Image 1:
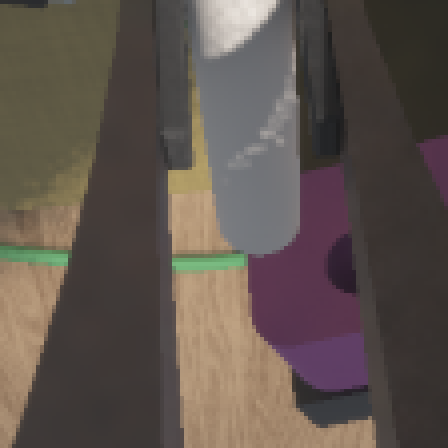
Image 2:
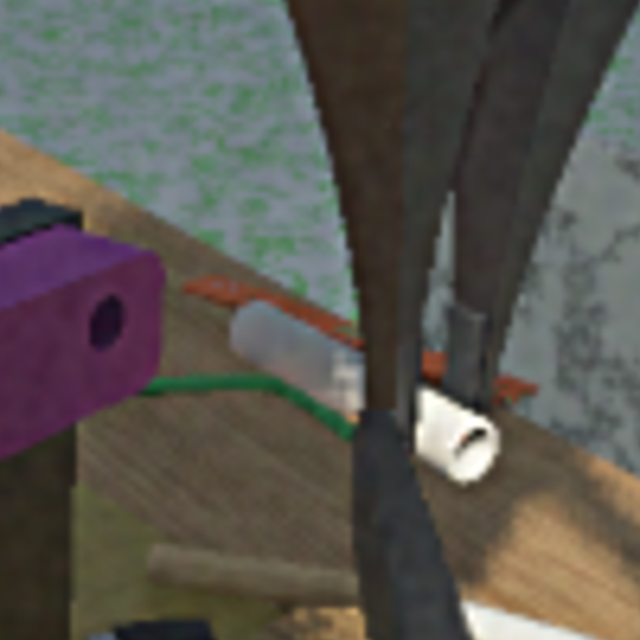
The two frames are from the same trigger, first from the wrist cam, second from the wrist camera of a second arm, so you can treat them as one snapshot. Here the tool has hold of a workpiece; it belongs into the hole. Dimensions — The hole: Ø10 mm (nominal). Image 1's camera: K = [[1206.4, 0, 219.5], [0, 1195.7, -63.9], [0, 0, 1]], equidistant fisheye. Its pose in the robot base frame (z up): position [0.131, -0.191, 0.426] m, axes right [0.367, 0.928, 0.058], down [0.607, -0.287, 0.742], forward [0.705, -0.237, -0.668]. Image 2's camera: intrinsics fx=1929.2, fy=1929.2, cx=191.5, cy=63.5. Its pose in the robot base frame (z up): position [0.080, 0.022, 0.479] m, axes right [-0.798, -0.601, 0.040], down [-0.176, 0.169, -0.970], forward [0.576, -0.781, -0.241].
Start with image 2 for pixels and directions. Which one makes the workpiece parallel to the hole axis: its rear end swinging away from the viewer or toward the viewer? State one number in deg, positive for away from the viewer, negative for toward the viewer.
16
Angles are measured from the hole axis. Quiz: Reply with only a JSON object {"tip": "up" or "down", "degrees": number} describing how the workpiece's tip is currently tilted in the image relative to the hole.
{"tip": "up", "degrees": 8}
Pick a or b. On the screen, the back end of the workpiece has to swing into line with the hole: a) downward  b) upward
b
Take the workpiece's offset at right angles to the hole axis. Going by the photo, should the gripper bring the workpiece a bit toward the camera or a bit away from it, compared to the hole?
A bit toward the camera, 2.6 mm.
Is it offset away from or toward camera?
Away
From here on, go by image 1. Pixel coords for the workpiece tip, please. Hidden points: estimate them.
[259, 218]
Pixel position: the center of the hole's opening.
[360, 261]
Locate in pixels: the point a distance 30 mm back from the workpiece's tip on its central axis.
[245, 69]
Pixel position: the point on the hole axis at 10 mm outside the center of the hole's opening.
[339, 231]
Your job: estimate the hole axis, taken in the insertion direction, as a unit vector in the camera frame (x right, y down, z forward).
[0.37, 0.61, 0.71]
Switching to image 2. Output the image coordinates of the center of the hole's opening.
[106, 323]
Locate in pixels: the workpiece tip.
[252, 328]
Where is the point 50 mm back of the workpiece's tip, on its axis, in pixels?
[457, 443]
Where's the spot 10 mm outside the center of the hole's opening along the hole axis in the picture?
[152, 338]
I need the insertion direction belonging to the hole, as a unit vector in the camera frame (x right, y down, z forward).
[-0.80, -0.18, 0.58]
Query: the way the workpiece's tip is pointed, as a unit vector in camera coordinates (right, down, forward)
[-0.58, -0.23, 0.78]
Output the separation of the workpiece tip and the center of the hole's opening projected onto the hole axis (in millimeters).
26.9 mm
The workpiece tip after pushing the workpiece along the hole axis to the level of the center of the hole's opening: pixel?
[126, 289]
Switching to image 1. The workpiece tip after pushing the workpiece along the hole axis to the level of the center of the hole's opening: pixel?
[327, 300]
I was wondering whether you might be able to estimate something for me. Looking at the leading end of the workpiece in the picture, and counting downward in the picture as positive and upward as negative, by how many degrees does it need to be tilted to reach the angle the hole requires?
-2°
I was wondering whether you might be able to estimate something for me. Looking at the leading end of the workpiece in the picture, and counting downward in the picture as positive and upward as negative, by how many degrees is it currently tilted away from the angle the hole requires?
+2°
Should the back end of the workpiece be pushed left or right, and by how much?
Left, 18°
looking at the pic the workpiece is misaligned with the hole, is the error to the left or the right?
to the left
